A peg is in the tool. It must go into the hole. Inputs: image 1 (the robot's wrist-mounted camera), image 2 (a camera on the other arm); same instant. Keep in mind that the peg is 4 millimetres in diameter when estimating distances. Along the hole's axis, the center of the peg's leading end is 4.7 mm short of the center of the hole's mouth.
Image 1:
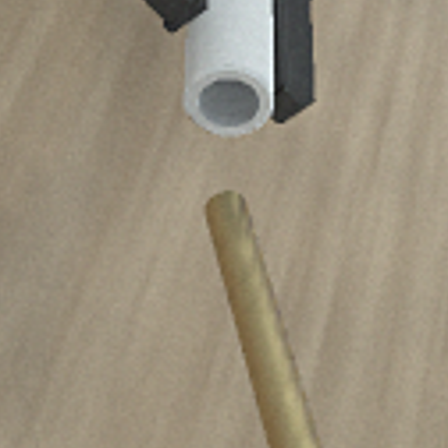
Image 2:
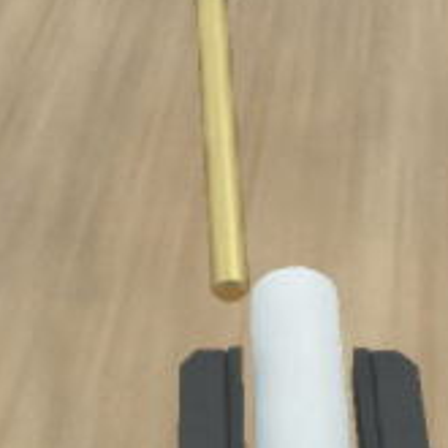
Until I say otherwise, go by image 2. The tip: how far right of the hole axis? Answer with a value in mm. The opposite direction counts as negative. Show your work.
Tip at (230, 295), hole at (293, 294)
Gap along the axis ≈ 4.7 mm
Pushed straight in, it lands at (231, 332)
Its miss has a component of 63.5 px left
Scale that way ≈ 10.11 px/mm
Offset = 63.5 / 10.11 = 6.3 mm
Answer: -6.3

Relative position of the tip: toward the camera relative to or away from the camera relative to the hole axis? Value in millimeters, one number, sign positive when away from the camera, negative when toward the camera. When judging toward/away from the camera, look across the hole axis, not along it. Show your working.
Image 2: tip at (230, 295), hole at (293, 294)
Image 1: tip at (224, 205), hole at (228, 103)
Let g be the gap along the axis, d the offset away from image 2's camera, and s the offset to the right in image 2
s ≈ -6.3 mm
In image 2 it looks 0.2 mm out along the axis: 0.76 g - 0.65 d - 0.02 s = 0.2
In image 1 it looks 9.4 mm out along the axis: 0.62 g + 0.49 d - 0.61 s = 9.4
Solving: g = 4.7 mm, d = 5.4 mm
Answer: +5.4

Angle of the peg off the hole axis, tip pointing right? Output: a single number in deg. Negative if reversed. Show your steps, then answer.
Tip at (230, 295)
30 mm back along its center line: (215, 61)
If it were straight, that would be at (227, 95)
The difference has a component of 10.9 px left
At about 8.47 px/mm, that's 10.9 / 8.47 = 1.3 mm
Its rear end leans asin(1.3 / 30) = 2° that way, so its tip points right
Answer: +2

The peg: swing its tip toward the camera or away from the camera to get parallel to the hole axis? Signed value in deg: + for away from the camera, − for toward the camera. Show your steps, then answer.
Tip at (230, 295)
30 mm back along its center line: (215, 61)
If it were straight, that would be at (227, 95)
The difference has a component of 37.2 px toward the camera
At about 6.43 px/mm, that's 37.2 / 6.43 = 5.8 mm
Its rear end leans asin(5.8 / 30) = 11° that way, so its tip points away from the camera
Answer: -11

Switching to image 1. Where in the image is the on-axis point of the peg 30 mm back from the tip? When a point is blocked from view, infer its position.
(288, 425)

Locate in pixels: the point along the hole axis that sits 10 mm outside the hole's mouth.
(227, 173)

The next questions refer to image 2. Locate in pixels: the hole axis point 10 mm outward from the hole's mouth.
(289, 217)

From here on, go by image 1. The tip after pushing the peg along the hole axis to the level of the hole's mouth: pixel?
(225, 172)
